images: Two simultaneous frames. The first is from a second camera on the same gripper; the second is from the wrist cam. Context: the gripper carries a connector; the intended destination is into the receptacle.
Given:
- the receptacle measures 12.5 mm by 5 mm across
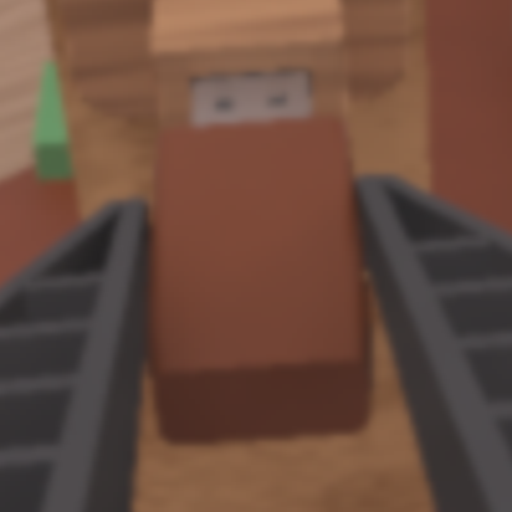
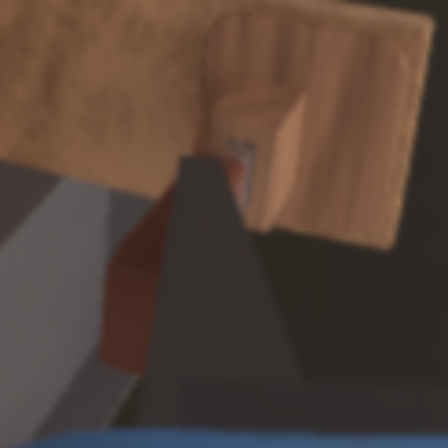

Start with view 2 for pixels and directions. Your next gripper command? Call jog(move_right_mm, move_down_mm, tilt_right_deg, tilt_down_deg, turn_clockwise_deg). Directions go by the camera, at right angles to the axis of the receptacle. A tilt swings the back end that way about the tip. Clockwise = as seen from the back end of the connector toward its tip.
jog(0.0, 0.0, 0, 0, 0)
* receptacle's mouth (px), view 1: [251, 93]
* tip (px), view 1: [251, 94]
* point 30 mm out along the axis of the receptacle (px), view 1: [256, 263]
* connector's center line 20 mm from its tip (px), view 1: [255, 201]
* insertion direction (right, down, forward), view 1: [0.03, -0.63, 0.77]
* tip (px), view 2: [237, 175]
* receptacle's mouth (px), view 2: [237, 174]
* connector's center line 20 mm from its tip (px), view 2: [199, 227]
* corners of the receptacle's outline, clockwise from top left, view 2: [227, 138], [256, 144], [247, 210], [219, 204]
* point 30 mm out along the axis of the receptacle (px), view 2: [178, 257]
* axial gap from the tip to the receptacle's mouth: 0.2 mm
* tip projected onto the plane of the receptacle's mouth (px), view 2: [237, 174]
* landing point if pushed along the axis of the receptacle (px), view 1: [251, 93]
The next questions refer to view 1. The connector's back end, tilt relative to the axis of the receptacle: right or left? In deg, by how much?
0.2 degrees right
